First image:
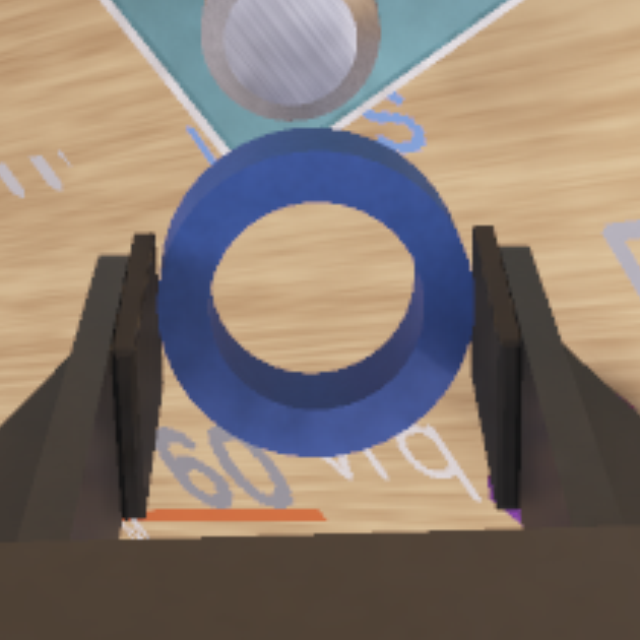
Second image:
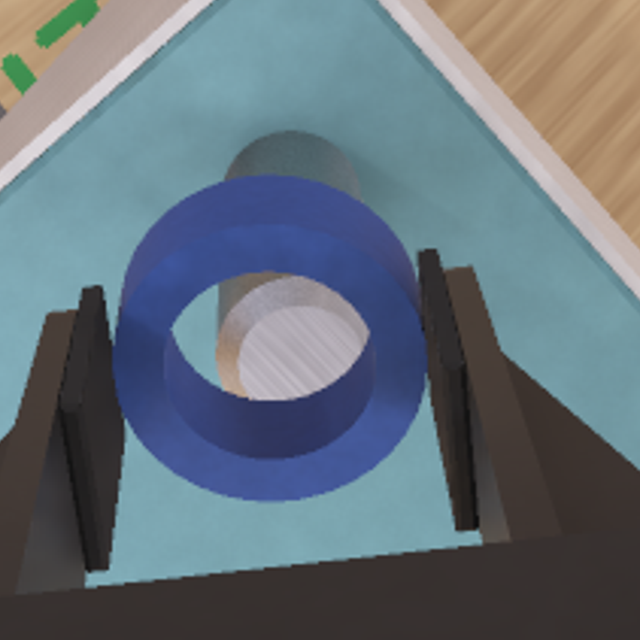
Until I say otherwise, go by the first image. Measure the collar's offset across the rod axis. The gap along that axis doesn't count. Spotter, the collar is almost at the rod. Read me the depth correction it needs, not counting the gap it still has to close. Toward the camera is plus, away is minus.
+12.4 mm
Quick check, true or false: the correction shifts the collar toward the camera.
True
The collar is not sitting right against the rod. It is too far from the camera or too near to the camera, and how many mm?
Too far from the camera, by 12.4 mm.
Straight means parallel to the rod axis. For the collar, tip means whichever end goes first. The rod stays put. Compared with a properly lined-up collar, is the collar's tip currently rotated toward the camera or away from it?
The tip is rotated 6° away from the camera.
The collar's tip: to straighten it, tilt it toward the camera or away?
Toward, by 6°.
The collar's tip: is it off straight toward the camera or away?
Away, by 6°.
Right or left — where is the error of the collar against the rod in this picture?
Right
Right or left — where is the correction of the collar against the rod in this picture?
Left
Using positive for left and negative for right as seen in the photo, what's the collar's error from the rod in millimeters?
-1.5 mm
